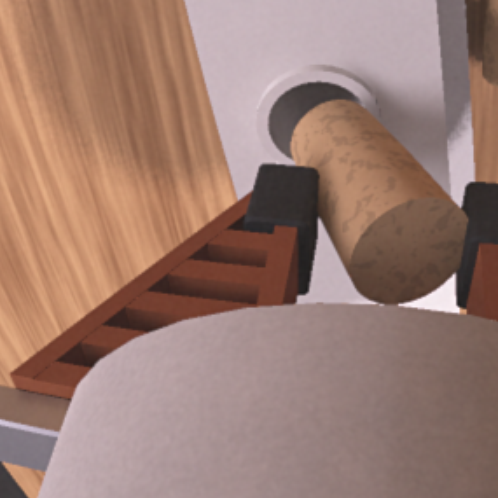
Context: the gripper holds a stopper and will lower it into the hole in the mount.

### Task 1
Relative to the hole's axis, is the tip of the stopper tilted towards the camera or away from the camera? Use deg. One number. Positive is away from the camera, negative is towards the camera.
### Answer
5
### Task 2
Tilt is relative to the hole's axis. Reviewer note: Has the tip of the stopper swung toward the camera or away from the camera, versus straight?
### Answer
The tip has swung 5° away from the camera.
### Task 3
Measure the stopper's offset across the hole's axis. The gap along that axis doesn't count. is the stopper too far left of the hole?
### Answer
no
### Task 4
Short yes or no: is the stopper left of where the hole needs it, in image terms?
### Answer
No
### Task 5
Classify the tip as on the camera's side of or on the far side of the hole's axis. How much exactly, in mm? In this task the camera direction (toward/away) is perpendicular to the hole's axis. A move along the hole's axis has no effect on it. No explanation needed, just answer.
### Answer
1 mm to the far side
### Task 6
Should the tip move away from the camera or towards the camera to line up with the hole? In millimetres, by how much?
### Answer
1 mm towards
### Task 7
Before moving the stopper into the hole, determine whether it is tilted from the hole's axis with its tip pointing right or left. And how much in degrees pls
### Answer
19 deg left
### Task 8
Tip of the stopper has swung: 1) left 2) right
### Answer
1
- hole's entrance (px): (318, 125)
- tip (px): (333, 140)
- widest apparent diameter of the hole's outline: 101 px
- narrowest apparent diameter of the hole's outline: 84 px
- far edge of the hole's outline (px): (318, 166)
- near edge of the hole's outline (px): (318, 81)
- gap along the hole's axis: 4 mm
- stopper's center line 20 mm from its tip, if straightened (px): (335, 206)
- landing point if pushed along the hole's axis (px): (333, 127)
